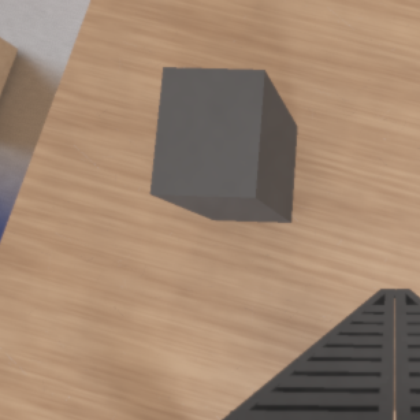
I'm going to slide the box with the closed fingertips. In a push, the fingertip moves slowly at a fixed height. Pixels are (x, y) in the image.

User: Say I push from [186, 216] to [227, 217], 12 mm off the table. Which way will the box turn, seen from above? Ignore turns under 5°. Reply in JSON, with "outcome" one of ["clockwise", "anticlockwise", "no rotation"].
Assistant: {"outcome": "anticlockwise"}
